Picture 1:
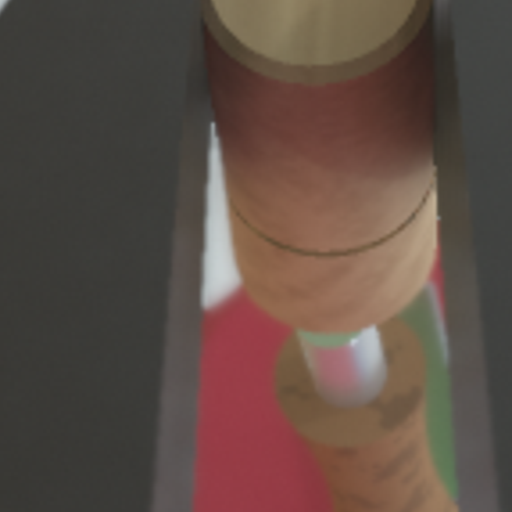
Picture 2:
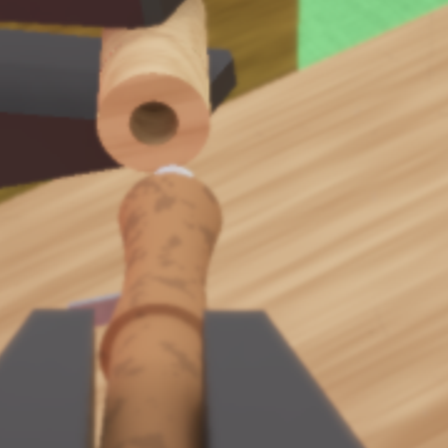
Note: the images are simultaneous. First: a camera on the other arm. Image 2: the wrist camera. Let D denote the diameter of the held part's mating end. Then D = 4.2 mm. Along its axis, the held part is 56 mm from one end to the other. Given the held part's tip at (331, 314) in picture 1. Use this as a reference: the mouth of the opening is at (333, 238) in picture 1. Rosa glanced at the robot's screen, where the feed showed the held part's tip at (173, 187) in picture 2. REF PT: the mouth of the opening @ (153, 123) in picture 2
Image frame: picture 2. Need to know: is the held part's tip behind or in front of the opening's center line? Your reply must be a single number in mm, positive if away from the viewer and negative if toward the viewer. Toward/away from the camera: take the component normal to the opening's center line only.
0
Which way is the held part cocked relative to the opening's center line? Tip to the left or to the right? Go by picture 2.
Right
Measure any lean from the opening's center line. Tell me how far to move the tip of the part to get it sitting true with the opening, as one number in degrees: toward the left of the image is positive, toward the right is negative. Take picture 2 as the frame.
2°
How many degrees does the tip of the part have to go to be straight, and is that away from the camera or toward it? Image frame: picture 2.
6°, toward the camera
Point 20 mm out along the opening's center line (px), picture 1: (345, 410)
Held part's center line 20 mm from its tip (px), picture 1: (380, 474)
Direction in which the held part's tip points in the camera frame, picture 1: [-0.17, -0.64, -0.75]
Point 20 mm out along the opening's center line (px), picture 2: (153, 235)
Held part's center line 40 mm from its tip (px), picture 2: (153, 419)
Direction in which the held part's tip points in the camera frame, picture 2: [0.07, -0.40, 0.91]
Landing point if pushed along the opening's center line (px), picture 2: (172, 125)
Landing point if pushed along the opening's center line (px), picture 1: (324, 209)
